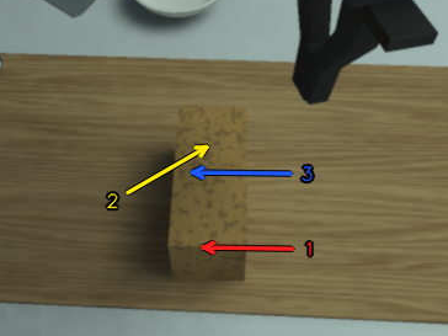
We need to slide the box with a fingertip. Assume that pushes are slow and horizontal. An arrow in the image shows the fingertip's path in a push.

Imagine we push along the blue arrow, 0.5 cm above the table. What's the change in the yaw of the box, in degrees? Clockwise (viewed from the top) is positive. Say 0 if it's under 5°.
-39
